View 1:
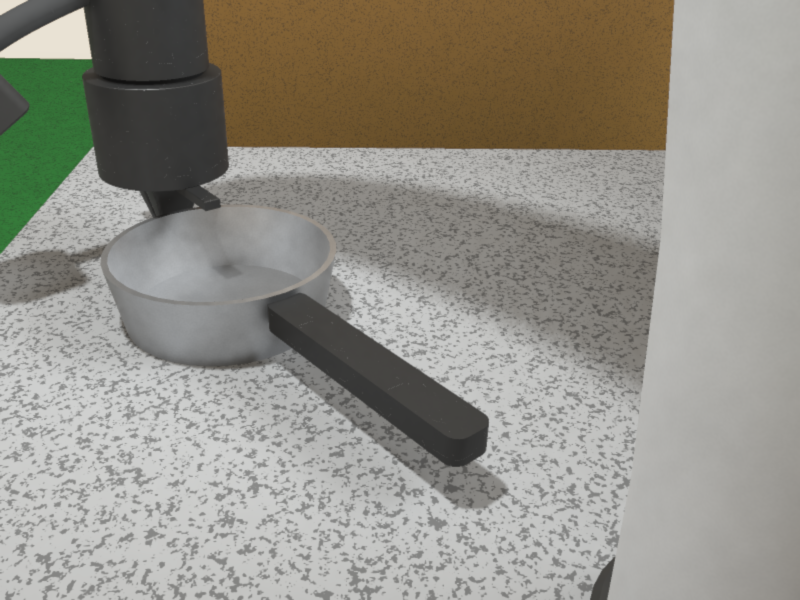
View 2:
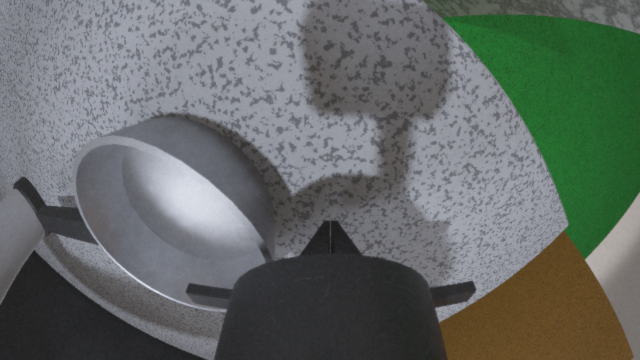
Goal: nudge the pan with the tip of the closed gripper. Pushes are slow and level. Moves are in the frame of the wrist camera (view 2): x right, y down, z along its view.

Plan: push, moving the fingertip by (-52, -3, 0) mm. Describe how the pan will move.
It slides along with almost no turn.
